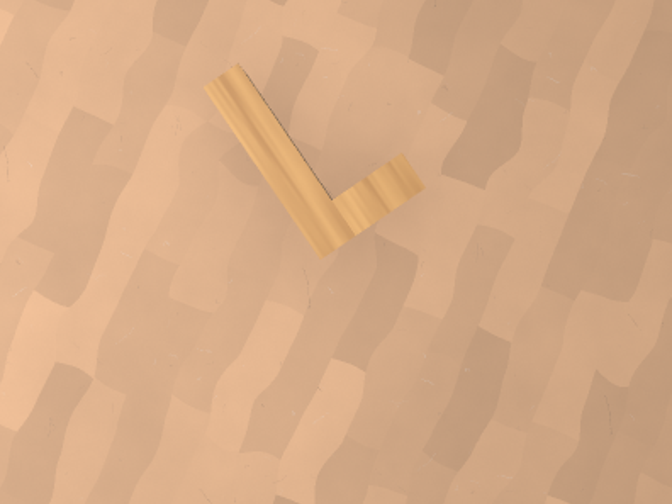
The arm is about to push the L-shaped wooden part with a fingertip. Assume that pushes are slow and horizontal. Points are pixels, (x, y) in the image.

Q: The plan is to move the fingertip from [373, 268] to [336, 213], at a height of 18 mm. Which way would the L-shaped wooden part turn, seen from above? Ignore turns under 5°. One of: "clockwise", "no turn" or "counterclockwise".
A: no turn
